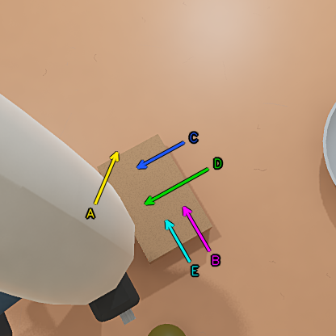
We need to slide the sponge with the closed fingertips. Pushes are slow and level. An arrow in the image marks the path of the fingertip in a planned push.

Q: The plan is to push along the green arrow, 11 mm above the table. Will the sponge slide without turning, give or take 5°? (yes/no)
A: yes
